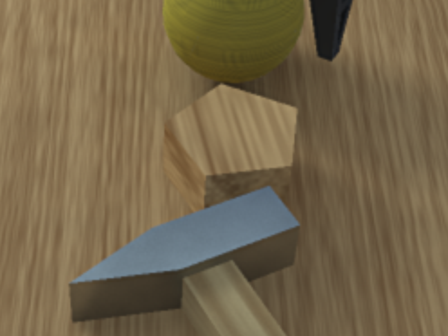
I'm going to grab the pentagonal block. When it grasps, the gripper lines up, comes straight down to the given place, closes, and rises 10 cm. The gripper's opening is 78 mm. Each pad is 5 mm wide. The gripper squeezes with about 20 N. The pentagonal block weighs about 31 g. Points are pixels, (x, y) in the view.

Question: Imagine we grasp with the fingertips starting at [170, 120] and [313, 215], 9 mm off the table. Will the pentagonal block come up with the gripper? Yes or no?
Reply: Yes
